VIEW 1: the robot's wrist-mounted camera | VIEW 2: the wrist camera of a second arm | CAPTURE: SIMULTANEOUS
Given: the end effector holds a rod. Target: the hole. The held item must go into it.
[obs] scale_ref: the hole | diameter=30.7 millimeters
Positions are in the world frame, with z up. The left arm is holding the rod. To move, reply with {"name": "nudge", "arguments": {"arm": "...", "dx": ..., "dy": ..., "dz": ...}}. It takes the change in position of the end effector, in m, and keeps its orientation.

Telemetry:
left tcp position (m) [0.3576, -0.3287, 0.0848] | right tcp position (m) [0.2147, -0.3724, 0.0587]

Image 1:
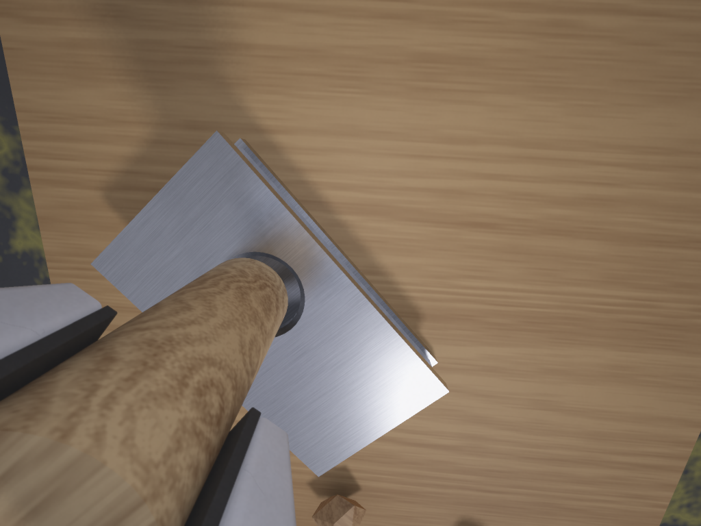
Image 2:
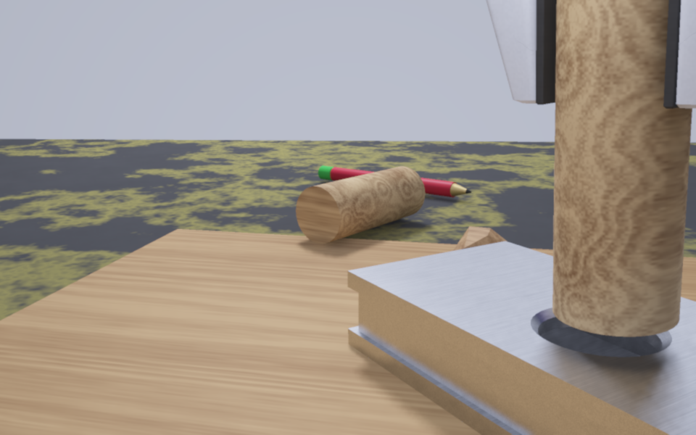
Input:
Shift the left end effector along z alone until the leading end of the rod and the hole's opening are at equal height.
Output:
{"name": "nudge", "arguments": {"arm": "left", "dx": 0.0000, "dy": 0.0000, "dz": -0.0051}}
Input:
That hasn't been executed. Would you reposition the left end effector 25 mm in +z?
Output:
{"name": "nudge", "arguments": {"arm": "left", "dx": 0.0000, "dy": 0.0000, "dz": 0.0250}}
